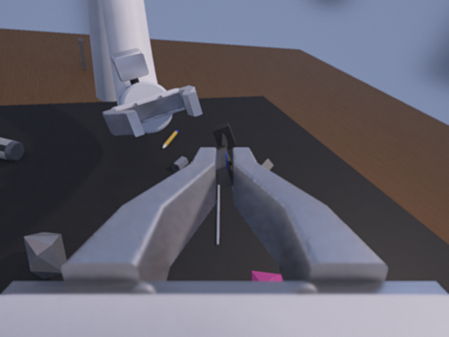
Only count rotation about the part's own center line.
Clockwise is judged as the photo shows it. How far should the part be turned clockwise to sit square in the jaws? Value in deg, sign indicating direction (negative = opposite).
20
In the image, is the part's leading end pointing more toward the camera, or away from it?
Away
